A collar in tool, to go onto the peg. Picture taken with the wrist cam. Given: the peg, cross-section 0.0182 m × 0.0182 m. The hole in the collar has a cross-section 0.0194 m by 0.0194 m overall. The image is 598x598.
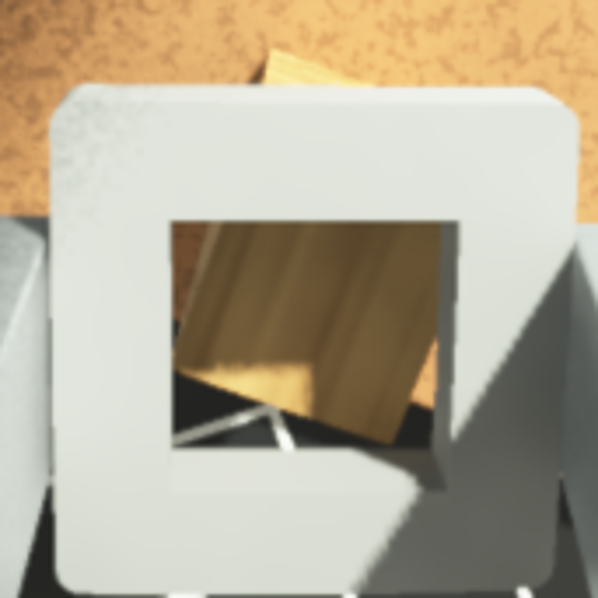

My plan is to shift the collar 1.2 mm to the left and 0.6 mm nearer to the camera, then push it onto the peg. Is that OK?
No. That move goes the wrong way. Tilt the collar's rear end 4 deg to the left and 2 deg further from the camera, pivoting on its leading end. Roll it 19 deg clockwise, as seen from its rear end. Shift the collar 1.2 mm to the right and 0.6 mm nearer to the camera. Then slide it straight on.
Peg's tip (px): (322,301)
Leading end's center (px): (305,325)
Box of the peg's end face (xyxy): [168, 150, 479, 445]
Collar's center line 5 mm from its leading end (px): (309,345)
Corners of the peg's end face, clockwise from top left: (249,150), (479,232), (391,445), (168,368)
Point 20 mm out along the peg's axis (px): (321,395)
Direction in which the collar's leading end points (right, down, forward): [-0.01, -0.09, 1.00]
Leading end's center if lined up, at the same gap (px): (322,318)
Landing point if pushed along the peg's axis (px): (305,308)
